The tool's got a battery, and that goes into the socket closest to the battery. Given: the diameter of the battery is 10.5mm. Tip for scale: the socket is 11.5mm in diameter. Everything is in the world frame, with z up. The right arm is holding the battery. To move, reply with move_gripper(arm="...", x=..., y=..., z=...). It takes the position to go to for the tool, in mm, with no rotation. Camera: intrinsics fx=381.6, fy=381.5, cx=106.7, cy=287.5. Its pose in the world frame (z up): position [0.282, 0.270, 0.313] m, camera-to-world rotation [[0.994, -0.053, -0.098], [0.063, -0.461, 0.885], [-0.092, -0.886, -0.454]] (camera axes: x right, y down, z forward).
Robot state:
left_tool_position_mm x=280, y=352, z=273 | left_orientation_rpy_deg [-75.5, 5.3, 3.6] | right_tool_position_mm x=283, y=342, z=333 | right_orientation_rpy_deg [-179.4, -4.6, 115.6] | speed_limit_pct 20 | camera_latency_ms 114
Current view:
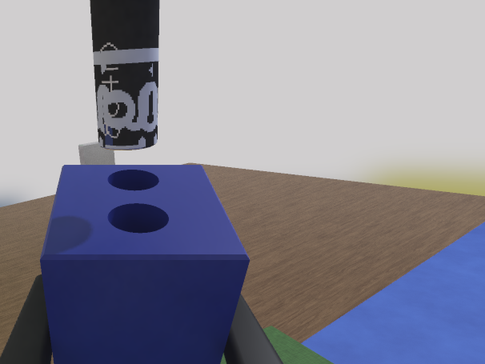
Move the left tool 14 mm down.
move_gripper(arm="left", x=280, y=352, z=259)
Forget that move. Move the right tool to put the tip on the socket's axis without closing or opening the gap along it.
move_gripper(arm="right", x=285, y=337, z=332)
